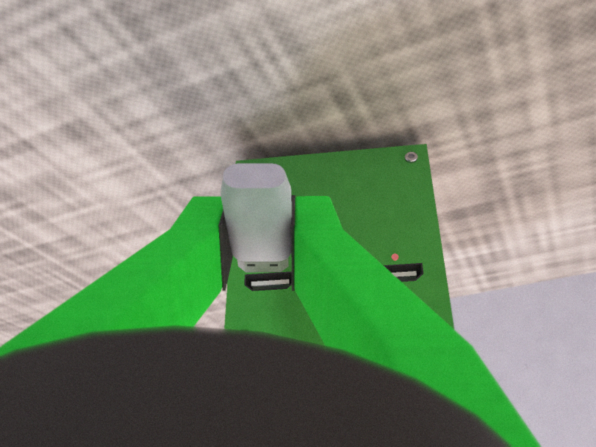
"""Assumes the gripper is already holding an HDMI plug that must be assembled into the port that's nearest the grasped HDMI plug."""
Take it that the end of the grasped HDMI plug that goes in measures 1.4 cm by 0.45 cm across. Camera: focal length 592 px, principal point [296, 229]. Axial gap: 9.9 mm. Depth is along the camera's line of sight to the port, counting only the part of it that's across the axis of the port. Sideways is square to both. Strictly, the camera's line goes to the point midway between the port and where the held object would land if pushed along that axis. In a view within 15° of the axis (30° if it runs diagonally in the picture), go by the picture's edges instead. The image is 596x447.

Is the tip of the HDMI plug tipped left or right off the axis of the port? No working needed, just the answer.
left
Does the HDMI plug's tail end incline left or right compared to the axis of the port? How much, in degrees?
right, 7°
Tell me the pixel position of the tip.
[263, 265]
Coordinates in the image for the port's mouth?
[269, 281]
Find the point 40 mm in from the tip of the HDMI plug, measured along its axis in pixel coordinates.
[254, 179]
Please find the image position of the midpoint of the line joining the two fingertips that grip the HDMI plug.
[261, 227]
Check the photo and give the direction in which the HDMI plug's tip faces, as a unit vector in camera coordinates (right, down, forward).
[0.00, 0.53, 0.85]
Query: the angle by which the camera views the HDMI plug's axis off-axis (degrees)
29°
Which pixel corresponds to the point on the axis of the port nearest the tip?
[263, 265]
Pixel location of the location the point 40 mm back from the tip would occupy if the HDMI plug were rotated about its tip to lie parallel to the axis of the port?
[230, 180]
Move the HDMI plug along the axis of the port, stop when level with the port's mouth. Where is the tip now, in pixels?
[269, 281]
